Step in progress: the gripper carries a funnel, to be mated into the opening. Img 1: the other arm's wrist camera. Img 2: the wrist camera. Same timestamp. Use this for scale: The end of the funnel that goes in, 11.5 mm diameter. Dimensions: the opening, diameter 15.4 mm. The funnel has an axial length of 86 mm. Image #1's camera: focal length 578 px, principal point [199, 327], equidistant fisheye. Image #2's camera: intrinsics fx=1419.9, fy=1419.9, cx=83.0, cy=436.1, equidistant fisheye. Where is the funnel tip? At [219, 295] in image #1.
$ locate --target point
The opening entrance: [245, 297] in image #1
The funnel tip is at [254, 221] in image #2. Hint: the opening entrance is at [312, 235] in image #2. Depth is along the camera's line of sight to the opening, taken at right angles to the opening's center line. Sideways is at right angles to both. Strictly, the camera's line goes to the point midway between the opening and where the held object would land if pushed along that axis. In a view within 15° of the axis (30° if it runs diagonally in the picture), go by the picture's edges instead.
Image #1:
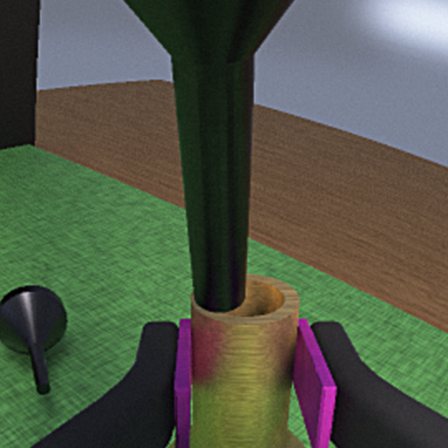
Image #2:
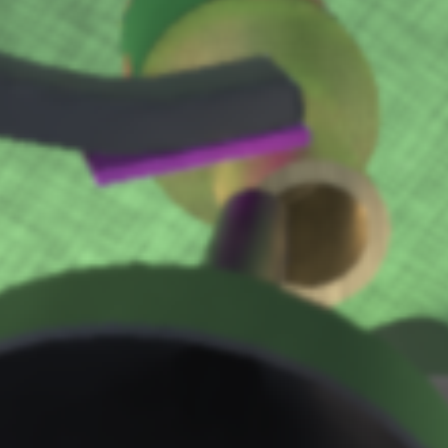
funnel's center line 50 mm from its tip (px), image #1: [211, 7]
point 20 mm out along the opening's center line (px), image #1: [247, 197]
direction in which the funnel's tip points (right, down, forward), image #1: [0.04, 0.73, 0.69]
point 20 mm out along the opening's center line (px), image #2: [340, 300]
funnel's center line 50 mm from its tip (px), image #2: [206, 415]
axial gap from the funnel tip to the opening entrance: 4.4 mm
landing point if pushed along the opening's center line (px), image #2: [249, 208]
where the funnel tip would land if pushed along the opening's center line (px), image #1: [219, 317]

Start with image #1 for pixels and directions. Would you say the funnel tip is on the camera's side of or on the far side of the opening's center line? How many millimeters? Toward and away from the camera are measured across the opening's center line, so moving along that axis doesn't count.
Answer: camera's side, 8.0 mm

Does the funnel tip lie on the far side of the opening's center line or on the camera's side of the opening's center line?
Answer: camera's side

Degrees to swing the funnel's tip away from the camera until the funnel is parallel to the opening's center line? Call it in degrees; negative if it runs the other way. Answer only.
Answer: -13

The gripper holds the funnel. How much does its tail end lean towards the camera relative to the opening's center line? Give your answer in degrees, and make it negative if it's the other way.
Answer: 13

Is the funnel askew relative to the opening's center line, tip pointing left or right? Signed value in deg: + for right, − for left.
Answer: 1
